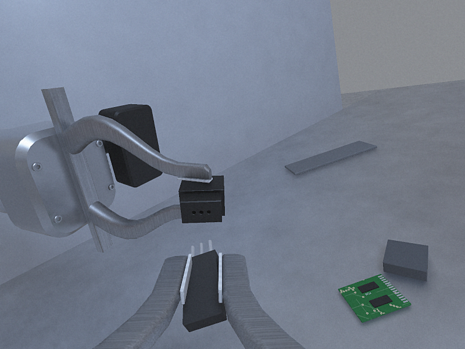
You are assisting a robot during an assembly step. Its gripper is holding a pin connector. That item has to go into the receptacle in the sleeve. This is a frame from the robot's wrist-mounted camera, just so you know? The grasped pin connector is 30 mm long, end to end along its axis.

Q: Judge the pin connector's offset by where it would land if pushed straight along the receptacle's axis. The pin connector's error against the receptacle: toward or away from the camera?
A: Toward
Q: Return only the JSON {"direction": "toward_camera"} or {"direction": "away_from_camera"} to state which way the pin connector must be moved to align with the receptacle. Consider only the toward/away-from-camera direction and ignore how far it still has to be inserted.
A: {"direction": "away_from_camera"}
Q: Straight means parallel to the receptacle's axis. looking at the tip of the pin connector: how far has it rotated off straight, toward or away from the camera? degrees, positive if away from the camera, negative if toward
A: -5°
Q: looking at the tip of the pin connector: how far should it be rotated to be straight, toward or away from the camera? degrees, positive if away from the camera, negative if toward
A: +5°
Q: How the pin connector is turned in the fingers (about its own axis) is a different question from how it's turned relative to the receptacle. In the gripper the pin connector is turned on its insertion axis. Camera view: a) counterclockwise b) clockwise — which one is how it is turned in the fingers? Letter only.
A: a
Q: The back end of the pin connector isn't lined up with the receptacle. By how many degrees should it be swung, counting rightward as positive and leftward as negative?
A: -6°
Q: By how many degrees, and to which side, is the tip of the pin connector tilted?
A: 6° to the left
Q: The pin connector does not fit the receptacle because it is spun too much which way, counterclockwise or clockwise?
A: counterclockwise
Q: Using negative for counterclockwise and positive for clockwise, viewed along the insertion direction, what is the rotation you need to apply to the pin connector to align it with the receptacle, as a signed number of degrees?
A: +18°
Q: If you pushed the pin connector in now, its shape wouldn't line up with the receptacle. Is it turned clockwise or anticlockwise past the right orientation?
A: It's turned anticlockwise past it.
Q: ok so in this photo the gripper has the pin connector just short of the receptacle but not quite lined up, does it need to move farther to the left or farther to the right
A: farther to the left
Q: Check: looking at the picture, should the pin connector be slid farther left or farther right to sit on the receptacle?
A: Farther left
